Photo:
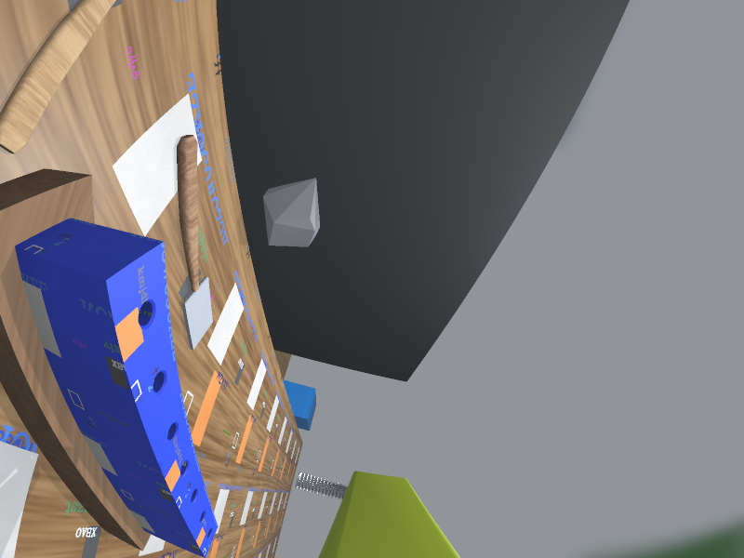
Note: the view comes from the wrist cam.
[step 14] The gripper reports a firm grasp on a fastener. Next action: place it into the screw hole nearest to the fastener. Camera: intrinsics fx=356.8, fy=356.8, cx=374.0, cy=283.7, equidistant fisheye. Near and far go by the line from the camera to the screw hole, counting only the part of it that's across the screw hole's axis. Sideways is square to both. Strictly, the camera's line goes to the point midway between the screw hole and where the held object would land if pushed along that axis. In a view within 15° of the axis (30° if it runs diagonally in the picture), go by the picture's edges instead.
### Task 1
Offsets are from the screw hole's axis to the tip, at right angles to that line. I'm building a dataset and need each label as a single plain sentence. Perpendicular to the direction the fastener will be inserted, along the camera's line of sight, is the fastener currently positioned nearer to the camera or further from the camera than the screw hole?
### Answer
It is positioned nearer to the camera.
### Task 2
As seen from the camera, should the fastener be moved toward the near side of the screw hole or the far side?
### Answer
far
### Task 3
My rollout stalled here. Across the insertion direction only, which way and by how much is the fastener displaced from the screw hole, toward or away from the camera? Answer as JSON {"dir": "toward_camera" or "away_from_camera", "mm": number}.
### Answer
{"dir": "toward_camera", "mm": 7.2}
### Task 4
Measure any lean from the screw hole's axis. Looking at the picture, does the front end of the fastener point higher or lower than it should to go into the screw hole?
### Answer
higher
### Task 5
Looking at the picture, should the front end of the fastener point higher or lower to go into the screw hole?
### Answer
lower
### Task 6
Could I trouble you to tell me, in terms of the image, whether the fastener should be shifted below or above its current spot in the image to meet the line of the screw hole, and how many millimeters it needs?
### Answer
Above, 1.4 mm
